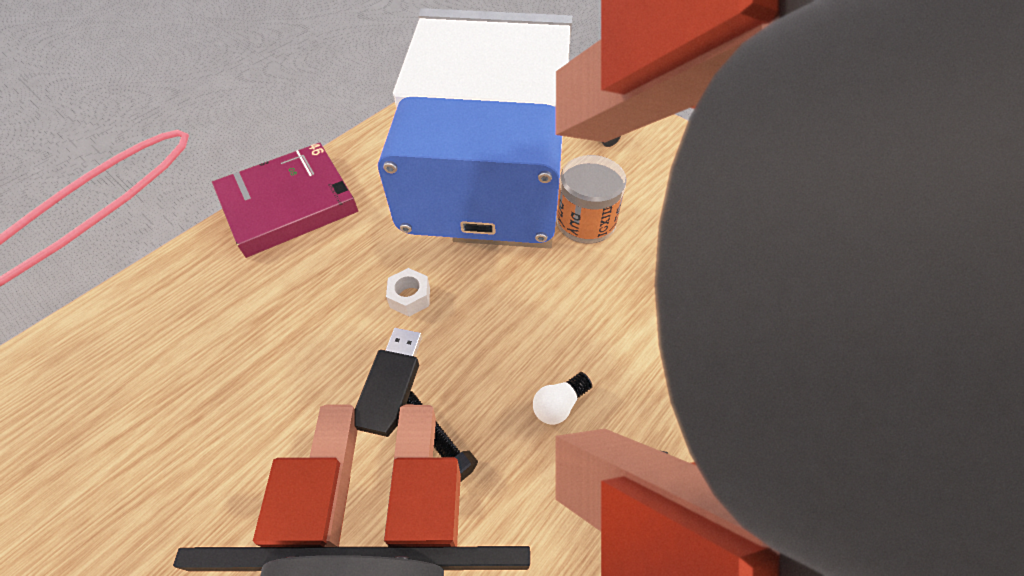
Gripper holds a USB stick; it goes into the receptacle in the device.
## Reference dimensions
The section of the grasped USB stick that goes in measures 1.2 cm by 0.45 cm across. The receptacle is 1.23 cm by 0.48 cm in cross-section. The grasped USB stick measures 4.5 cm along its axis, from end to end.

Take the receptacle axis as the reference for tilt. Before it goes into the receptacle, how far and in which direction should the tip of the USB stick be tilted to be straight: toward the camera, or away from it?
2° away from the camera
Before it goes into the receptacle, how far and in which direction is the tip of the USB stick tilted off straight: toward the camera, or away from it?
2° toward the camera
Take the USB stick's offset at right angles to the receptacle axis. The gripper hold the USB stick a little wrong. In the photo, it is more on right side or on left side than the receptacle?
Left side
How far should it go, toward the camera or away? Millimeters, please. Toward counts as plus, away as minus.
+37.0 mm
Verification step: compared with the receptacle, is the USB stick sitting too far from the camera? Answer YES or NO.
YES
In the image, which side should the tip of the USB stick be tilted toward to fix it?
Left
